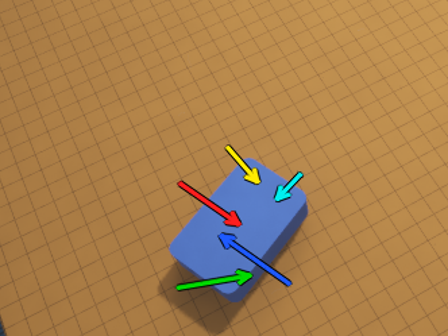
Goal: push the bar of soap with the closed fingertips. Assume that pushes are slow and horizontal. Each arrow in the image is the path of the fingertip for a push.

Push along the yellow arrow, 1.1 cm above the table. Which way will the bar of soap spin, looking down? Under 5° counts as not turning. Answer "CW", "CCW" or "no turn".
CW
